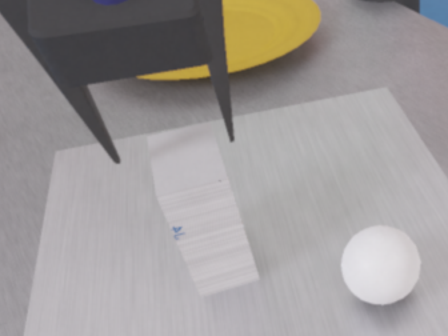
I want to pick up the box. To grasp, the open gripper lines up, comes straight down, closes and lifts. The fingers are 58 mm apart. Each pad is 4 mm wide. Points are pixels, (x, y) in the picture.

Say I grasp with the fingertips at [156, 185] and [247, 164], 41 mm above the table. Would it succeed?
No
